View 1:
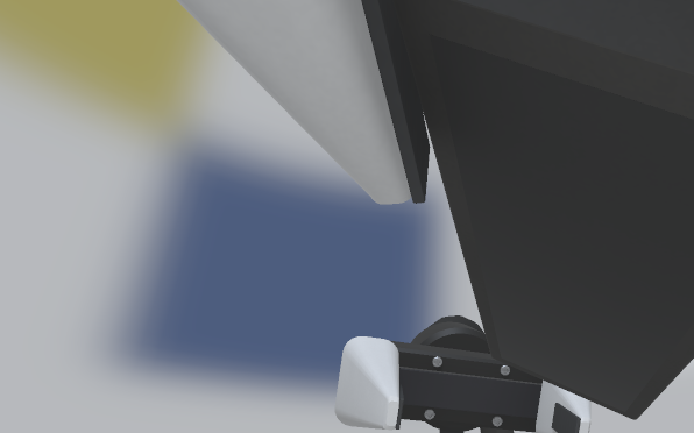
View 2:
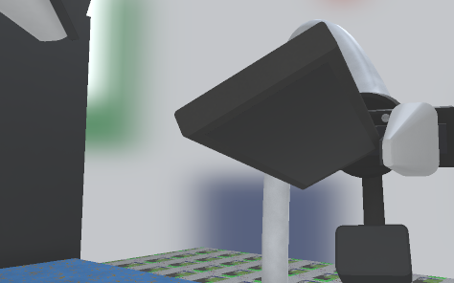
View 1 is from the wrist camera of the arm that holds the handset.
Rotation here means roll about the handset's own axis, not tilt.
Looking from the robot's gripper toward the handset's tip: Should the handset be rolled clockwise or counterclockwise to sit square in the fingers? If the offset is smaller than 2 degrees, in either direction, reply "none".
Counterclockwise
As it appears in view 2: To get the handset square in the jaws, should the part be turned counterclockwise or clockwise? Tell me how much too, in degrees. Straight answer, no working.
Clockwise, 28.3 degrees
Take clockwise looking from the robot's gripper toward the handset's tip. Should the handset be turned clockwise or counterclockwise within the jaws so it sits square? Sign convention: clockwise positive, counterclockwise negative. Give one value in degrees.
-28.3
